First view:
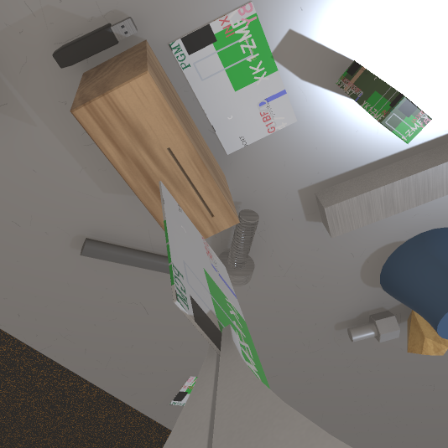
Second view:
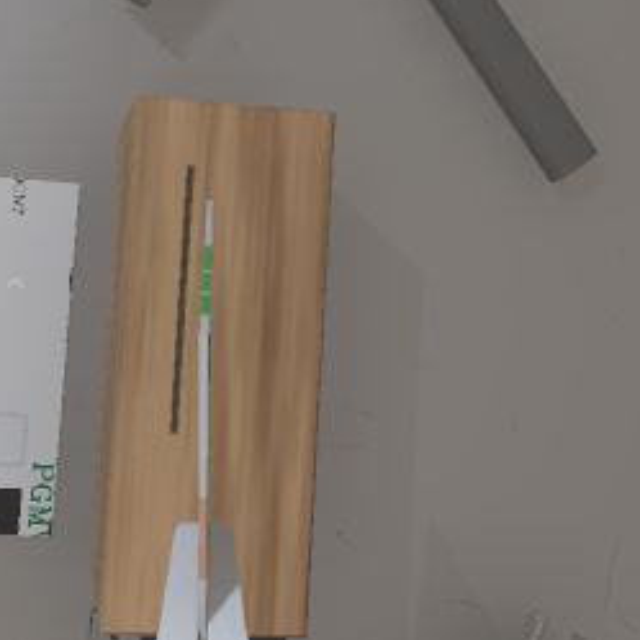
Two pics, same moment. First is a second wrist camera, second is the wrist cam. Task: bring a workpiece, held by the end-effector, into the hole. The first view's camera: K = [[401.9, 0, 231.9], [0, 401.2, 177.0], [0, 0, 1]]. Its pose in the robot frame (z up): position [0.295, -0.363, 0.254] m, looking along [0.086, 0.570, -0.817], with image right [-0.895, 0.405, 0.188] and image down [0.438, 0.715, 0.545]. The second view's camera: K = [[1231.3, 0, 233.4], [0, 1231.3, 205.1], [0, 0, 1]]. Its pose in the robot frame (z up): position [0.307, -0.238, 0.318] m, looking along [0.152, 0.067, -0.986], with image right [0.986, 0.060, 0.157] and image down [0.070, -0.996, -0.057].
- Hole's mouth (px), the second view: (182, 299)
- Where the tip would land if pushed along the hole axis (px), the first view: (184, 172)
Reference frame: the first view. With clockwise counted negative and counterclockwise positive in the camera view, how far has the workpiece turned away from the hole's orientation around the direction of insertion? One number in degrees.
+4°
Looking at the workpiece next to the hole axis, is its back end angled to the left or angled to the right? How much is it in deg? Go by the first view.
3° right
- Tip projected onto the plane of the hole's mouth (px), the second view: (178, 345)
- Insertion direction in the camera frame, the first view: [-0.19, -0.54, 0.82]
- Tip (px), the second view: (208, 360)
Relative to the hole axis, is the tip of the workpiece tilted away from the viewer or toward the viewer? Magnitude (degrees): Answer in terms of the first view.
14° away
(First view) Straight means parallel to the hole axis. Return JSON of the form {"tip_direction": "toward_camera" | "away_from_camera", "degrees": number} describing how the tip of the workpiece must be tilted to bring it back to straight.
{"tip_direction": "toward_camera", "degrees": 14}
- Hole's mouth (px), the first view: (192, 185)
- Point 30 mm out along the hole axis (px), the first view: (198, 218)
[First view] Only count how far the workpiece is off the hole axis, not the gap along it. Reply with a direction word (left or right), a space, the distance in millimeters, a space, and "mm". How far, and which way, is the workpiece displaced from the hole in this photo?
left 3 mm
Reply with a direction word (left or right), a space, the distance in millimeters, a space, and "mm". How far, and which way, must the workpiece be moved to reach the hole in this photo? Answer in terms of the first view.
right 3 mm
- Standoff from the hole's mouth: 46 mm
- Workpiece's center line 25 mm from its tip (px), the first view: (201, 253)
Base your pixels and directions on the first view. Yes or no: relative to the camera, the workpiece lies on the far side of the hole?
No
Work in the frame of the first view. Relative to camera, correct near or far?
Far
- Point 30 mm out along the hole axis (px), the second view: (202, 302)
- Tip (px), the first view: (193, 226)
